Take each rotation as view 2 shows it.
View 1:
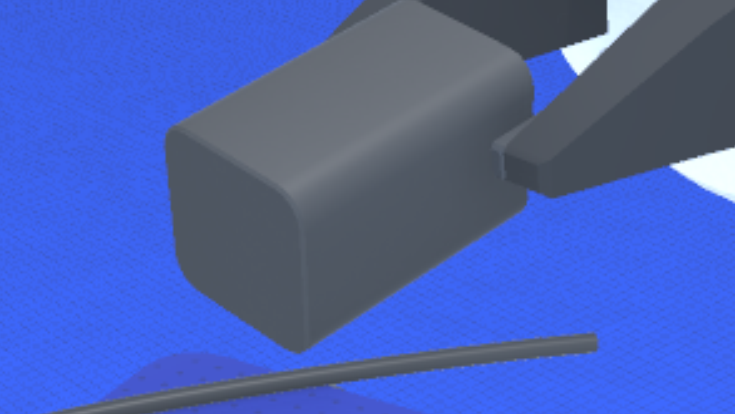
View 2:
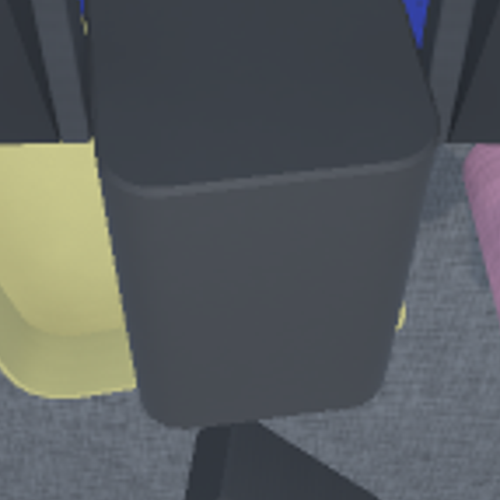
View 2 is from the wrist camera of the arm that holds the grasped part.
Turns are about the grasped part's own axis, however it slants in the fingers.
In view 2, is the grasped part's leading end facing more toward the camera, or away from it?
away
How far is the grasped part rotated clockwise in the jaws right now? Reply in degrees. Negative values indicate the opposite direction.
-8
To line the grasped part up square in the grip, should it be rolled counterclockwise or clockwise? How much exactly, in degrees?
clockwise, 8°
